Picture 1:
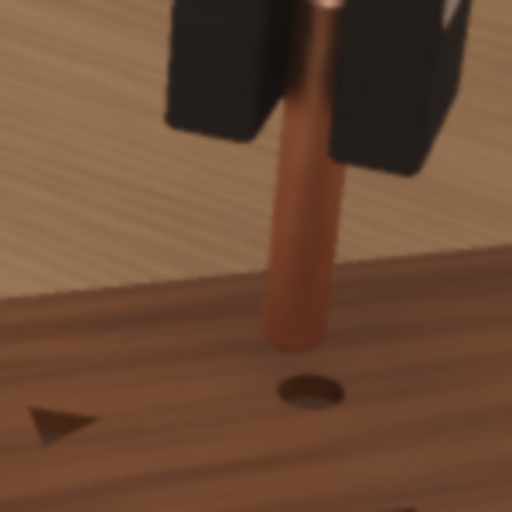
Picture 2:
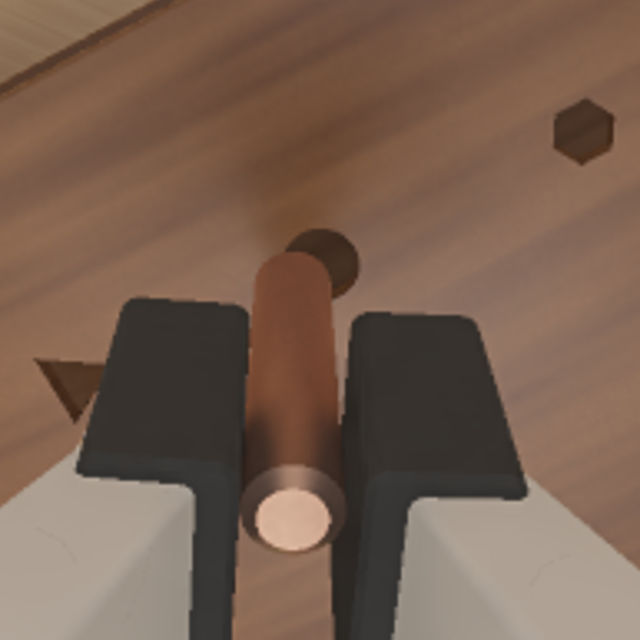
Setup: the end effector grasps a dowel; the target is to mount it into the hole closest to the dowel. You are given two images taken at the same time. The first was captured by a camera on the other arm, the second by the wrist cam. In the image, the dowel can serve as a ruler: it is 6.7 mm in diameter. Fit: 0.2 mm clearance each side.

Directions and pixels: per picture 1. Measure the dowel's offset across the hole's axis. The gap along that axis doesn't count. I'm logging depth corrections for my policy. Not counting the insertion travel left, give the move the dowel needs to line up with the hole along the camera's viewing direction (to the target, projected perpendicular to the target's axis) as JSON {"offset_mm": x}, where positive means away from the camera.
{"offset_mm": -0.7}
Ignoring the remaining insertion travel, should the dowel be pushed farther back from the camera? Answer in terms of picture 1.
No.
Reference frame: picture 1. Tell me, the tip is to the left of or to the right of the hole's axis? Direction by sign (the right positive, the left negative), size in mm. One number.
-2.2
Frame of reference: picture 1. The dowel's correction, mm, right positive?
2.2 mm
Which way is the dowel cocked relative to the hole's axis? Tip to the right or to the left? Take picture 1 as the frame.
Left
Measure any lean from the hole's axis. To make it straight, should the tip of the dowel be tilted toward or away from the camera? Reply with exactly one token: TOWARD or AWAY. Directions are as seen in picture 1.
TOWARD
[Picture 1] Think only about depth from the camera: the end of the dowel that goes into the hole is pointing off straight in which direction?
Away from the camera
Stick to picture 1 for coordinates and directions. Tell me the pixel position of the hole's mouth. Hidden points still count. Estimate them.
(311, 391)
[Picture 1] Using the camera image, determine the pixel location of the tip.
(292, 341)
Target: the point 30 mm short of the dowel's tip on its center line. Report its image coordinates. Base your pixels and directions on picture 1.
(321, 76)
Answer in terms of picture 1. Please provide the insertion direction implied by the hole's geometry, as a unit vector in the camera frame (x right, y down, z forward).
[-0.05, 0.86, 0.51]
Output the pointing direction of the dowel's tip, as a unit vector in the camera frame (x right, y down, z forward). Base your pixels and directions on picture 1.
[-0.10, 0.83, 0.54]
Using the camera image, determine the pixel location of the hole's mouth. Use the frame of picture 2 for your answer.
(320, 265)
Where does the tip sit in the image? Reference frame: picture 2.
(292, 282)
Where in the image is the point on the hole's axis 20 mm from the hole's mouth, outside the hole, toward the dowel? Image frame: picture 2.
(312, 350)
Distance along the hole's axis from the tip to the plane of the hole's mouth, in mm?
5.5 mm
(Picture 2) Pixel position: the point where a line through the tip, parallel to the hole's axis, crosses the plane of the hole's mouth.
(295, 261)
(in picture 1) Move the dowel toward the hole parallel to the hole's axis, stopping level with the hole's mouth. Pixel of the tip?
(289, 387)
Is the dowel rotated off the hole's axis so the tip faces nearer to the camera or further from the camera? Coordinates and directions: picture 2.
Nearer
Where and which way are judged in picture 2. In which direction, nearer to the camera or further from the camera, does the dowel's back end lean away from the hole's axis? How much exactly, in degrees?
Further, 2°
